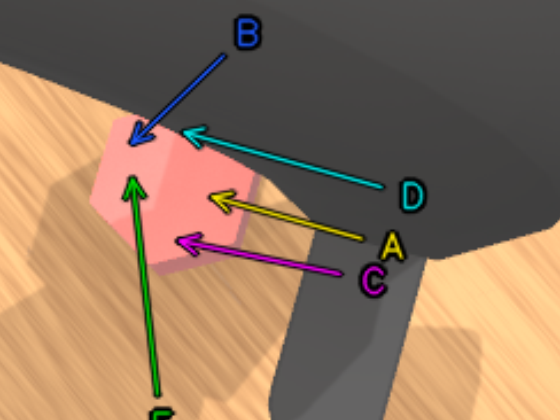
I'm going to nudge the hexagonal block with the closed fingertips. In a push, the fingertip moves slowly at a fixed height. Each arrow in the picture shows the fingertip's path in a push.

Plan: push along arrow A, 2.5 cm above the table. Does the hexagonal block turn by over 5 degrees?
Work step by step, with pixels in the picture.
The push goes from [361, 238] to [212, 197].
In the picture, it goes mostly left.
The center of mass is at [178, 190]. Projected to the push's height, it's at [176, 186].
The push's line passes through the center of mass.
Pushing left, through the center of mass, slides it with almost no turn.
Answer: No.
